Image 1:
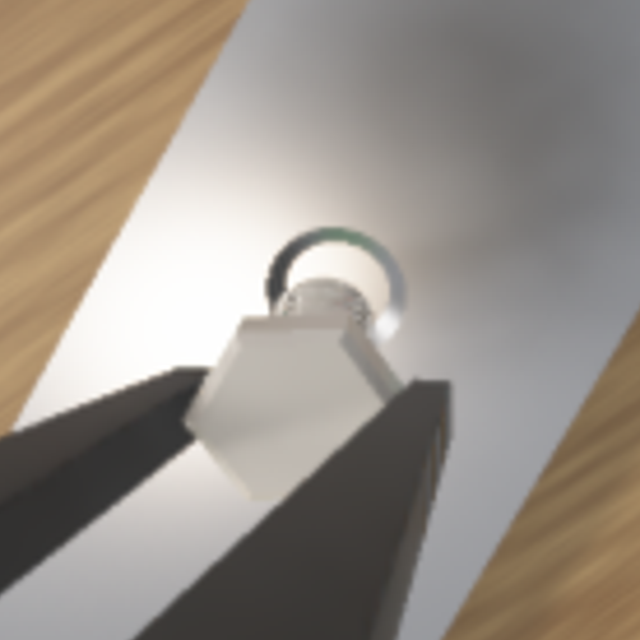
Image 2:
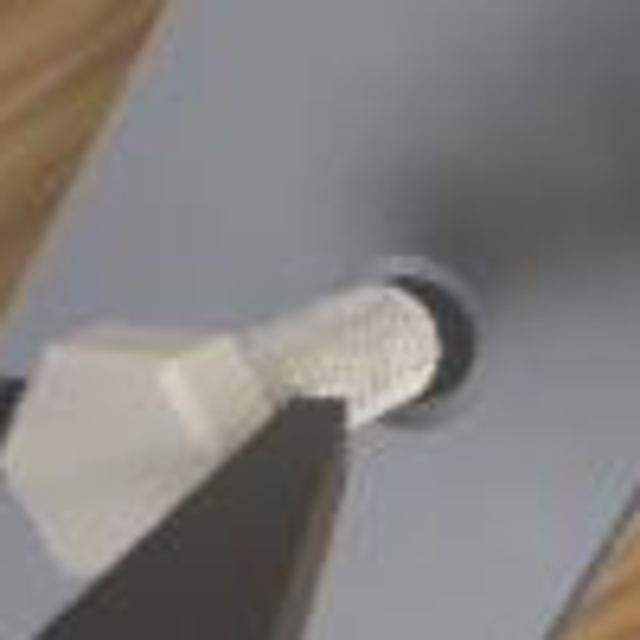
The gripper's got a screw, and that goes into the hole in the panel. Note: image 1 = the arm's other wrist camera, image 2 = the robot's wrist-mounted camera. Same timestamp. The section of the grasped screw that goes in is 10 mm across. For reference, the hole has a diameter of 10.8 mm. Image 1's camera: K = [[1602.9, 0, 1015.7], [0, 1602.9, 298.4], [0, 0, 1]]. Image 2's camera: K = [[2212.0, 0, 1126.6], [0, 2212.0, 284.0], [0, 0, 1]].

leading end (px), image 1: (324, 318)
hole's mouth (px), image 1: (336, 292)
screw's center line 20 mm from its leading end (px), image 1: (308, 372)
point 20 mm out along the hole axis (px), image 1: (291, 341)
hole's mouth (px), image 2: (407, 343)
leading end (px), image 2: (382, 342)
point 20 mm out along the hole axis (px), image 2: (306, 414)
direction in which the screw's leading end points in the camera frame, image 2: [0.19, -0.22, 0.96]
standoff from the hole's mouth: 5.4 mm
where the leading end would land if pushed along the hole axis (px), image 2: (408, 325)
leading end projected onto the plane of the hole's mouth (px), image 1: (335, 306)
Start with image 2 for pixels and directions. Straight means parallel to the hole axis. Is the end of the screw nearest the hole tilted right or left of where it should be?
right
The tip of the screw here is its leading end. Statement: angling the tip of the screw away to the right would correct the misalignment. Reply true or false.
false
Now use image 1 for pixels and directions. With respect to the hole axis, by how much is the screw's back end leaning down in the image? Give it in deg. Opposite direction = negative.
1
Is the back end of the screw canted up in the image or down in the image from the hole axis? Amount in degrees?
1° down
